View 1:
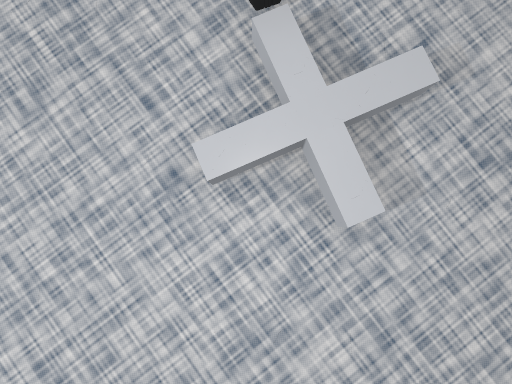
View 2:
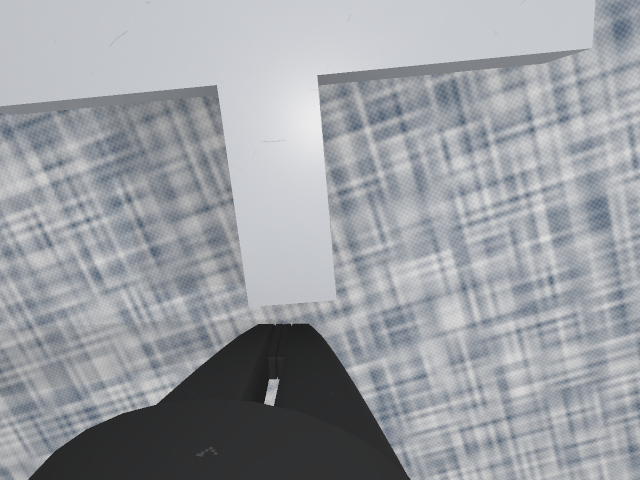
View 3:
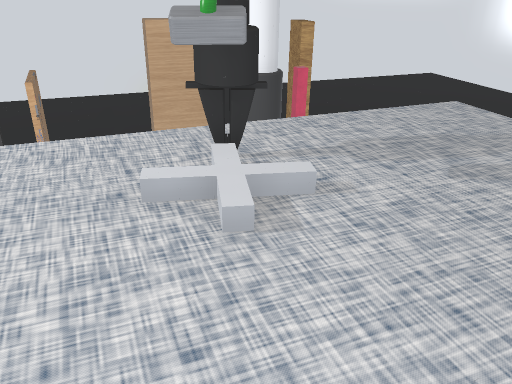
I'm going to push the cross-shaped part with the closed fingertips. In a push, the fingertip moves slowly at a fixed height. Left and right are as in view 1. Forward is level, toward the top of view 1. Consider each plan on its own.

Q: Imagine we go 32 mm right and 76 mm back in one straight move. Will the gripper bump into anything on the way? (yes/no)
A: yes

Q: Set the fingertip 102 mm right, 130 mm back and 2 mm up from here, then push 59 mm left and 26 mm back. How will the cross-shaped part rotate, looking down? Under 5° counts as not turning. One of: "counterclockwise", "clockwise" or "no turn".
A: clockwise

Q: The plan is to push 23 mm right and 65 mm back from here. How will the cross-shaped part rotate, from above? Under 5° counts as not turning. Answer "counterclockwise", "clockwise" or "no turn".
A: no turn

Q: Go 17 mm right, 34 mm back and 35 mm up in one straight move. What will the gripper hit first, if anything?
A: The cross-shaped part

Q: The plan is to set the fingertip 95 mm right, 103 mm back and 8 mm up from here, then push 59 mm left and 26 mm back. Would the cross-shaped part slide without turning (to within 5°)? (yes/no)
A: no

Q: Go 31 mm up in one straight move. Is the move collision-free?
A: Yes.
